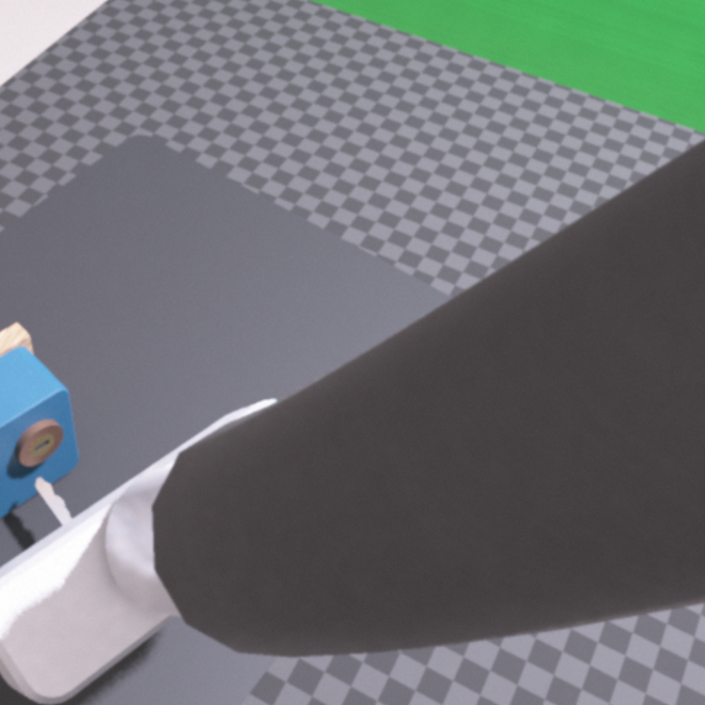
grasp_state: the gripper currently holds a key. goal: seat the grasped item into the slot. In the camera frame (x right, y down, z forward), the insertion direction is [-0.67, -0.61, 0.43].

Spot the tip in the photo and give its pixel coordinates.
(38, 479)
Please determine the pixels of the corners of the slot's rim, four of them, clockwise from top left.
(34, 448), (48, 439), (49, 443), (35, 452)
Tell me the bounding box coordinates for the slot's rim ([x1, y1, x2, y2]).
[34, 439, 49, 452]
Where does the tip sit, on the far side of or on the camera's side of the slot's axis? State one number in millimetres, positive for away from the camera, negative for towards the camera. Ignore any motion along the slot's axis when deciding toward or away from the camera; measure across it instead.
+14.4
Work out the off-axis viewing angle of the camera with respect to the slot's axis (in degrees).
59°
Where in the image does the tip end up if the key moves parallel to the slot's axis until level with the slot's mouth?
(34, 474)
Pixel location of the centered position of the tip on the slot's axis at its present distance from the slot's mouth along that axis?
(46, 450)
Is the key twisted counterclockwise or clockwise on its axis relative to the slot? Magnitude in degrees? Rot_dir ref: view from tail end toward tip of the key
Hard to tell from this view: somewhere between 35° clockwise and 7° counterclockwise. I'd look again from closer, or from another side.
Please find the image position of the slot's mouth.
(41, 445)
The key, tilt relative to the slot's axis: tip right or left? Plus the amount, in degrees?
Right, 5°
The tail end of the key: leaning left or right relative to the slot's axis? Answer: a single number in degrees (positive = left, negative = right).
+5
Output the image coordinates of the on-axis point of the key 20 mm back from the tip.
(62, 512)
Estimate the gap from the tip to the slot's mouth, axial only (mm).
3.2 mm
